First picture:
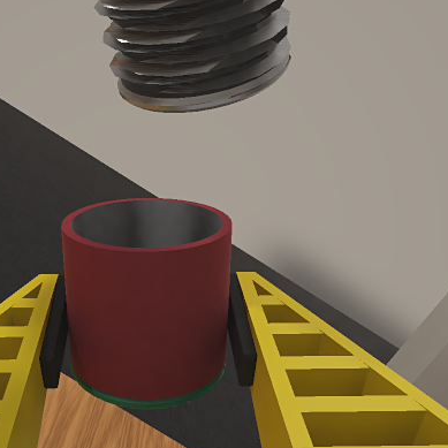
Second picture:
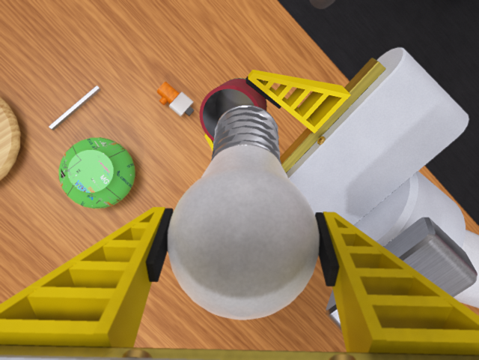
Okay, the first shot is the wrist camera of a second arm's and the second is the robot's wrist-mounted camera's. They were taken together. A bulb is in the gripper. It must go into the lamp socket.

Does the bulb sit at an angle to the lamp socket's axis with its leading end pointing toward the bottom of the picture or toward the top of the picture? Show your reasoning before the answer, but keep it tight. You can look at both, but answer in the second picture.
Leading end at [246, 130]
50 mm back along its center line: [243, 228]
If it were straight, that would be at [218, 178]
The difference has a component of 54.3 px toward the bottom of the picture
At about 3.09 px/mm, that's 54.3 / 3.09 = 17.6 mm
Its back end leans asin(17.6 / 50) = 21° that way, so its leading end points toward the top of the picture
So: up
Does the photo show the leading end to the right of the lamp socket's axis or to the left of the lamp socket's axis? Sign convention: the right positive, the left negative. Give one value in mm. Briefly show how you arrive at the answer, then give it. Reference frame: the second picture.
Leading end at [246, 130], lamp socket at [229, 117]
Gap along the axis ≈ 25.5 mm
Pushed straight in, it lands at [255, 116]
Its miss has a component of 25.4 px to the right
Scale that way ≈ 2.03 px/mm
Offset = 25.4 / 2.03 = 12.5 mm
So: 12.5
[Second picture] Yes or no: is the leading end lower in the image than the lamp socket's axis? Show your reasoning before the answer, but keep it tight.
Leading end at [246, 130], lamp socket at [229, 117]
Gap along the axis ≈ 25.5 mm
Pushed straight in, it lands at [255, 116]
Its miss has a component of 1.5 px toward the top of the picture
Scale that way ≈ 2.05 px/mm
Offset = 1.5 / 2.05 = 0.7 mm
So: no
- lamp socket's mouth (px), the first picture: [146, 220]
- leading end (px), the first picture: [202, 74]
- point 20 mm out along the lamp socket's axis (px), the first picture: [145, 107]
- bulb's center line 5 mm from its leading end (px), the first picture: [197, 41]
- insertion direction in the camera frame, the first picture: [0.01, 0.94, 0.33]
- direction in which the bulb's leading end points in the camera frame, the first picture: [0.20, 0.77, 0.61]
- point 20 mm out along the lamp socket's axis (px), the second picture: [220, 127]
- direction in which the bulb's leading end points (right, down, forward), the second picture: [0.01, -0.69, 0.72]
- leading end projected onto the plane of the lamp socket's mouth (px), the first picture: [198, 237]
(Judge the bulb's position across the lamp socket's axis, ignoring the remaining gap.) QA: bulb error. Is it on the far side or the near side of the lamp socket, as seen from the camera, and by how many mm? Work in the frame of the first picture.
Near side, 8.8 mm
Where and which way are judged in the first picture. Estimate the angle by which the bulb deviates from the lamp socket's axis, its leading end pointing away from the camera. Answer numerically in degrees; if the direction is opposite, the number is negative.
20
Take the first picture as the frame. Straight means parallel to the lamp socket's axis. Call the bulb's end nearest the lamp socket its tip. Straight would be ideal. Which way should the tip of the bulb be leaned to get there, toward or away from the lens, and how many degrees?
Toward the lens, 20°
